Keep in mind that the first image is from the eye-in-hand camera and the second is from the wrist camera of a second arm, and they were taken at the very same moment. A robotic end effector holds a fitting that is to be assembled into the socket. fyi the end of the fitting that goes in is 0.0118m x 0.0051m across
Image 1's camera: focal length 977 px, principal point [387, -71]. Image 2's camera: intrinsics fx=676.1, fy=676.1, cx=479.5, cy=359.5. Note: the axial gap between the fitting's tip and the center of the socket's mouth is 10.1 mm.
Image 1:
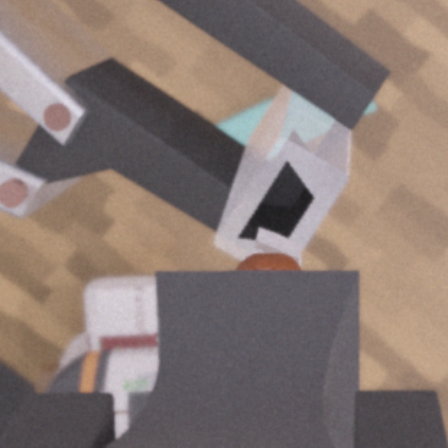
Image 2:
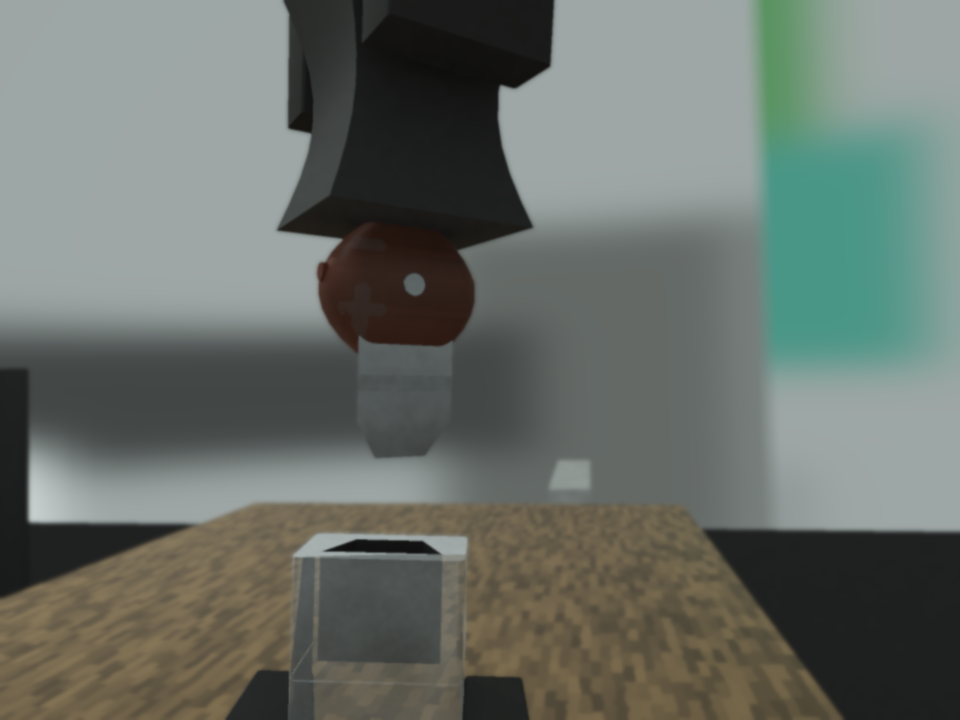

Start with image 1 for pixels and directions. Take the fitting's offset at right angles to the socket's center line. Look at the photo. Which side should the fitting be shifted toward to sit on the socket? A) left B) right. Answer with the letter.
A

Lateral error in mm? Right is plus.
1.6 mm

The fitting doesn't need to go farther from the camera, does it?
No, it doesn't.

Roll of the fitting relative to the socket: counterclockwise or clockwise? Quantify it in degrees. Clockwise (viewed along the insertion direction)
32° counterclockwise

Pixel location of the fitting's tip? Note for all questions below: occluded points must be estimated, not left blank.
[284, 255]

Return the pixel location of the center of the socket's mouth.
[281, 210]

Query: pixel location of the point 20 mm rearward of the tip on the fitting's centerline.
[266, 344]

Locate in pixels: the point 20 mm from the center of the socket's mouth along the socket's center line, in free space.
[265, 283]

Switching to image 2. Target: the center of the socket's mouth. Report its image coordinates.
[385, 546]

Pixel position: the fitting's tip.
[395, 455]

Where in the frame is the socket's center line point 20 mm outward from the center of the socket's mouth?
[390, 371]

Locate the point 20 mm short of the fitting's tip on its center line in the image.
[399, 286]

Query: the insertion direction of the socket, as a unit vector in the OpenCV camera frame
[-0.02, 1.00, -0.03]

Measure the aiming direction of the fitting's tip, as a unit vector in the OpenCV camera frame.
[-0.02, 1.00, -0.02]

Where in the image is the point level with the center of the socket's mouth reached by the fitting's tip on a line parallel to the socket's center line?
[393, 542]

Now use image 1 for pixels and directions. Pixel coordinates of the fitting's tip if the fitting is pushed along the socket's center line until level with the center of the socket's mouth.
[290, 220]

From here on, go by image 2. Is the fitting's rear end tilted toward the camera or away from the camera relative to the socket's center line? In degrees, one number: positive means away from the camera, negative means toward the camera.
0
